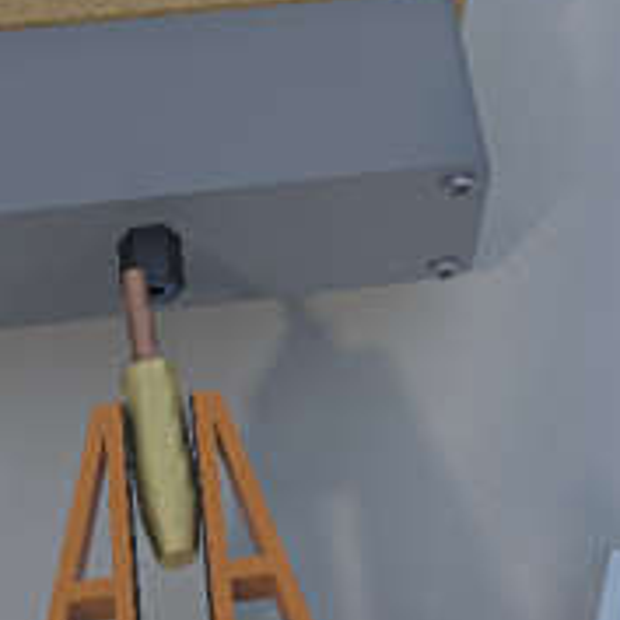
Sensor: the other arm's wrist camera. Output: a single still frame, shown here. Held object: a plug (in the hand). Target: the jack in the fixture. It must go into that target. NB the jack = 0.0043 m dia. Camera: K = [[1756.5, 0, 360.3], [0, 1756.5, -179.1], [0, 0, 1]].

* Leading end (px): (132, 273)
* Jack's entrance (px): (153, 291)
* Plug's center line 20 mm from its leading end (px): (150, 387)
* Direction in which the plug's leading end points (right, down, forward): [-0.23, -0.67, 0.70]

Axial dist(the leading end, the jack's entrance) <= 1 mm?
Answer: Yes
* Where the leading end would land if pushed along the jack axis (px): (132, 271)

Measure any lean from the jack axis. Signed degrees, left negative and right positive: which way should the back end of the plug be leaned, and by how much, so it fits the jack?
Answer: -5°

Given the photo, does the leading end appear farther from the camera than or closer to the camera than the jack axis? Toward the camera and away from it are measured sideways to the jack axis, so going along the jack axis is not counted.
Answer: Closer

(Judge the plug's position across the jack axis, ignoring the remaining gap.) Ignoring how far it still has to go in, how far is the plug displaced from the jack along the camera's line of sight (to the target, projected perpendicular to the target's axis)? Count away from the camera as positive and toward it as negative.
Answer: -7.5 mm
